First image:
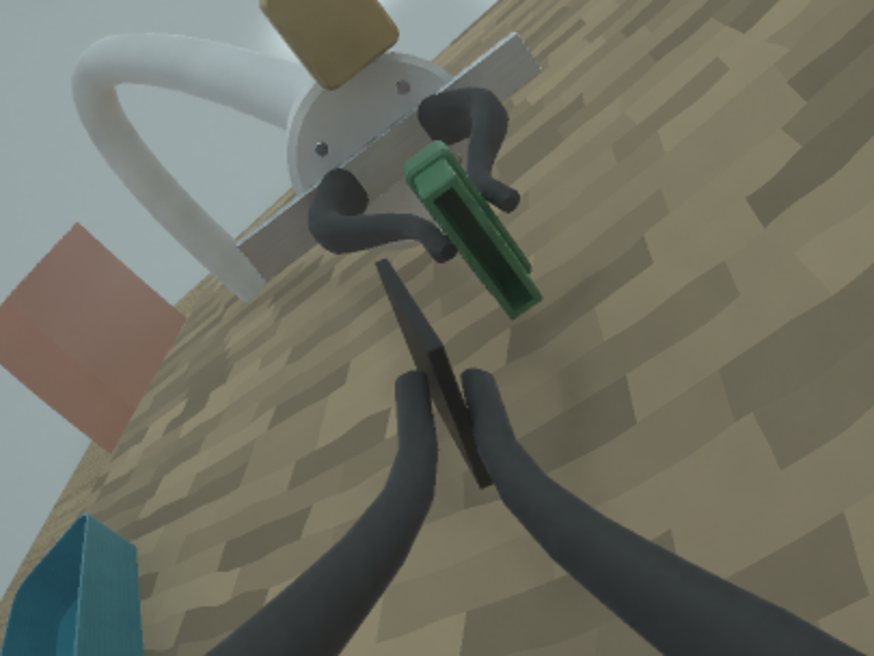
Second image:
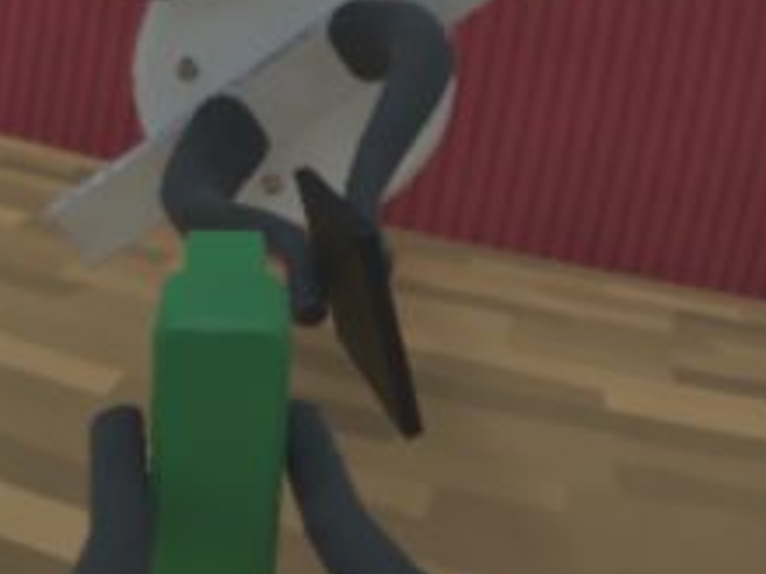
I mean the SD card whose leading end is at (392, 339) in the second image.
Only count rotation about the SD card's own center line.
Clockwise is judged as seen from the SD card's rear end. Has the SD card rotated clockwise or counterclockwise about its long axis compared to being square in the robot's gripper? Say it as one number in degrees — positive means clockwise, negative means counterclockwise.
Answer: -20
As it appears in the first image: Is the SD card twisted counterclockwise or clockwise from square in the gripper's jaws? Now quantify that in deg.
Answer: 20° counterclockwise
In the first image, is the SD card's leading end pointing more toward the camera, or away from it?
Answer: Away
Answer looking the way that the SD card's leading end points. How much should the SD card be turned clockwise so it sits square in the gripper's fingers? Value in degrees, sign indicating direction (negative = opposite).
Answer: +20
